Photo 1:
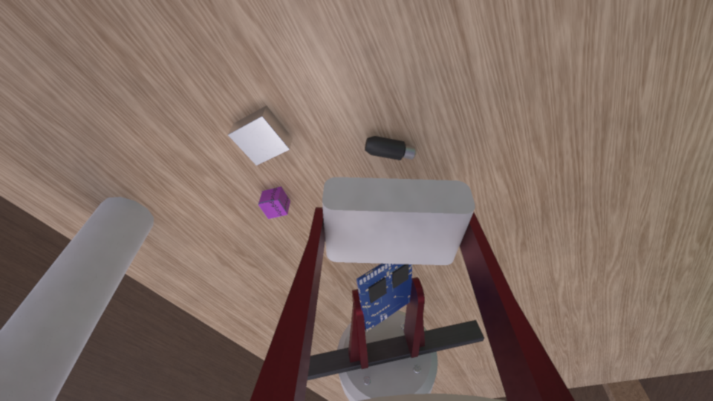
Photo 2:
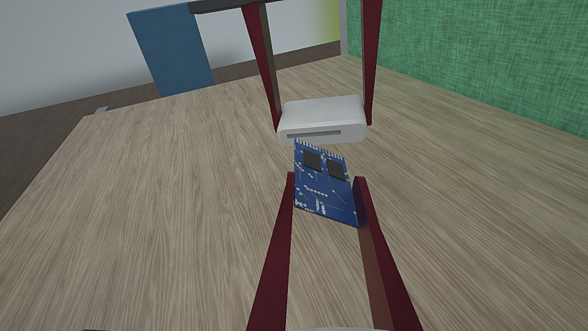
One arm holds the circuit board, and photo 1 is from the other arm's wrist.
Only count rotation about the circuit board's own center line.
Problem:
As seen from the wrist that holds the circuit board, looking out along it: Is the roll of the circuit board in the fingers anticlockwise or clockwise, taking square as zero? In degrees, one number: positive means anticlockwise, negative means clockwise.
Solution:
-22
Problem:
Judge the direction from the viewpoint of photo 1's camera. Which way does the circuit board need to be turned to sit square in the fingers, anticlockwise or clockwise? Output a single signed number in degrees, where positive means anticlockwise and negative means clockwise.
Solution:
-22
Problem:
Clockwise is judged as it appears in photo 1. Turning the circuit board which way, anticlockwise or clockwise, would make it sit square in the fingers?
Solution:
Clockwise
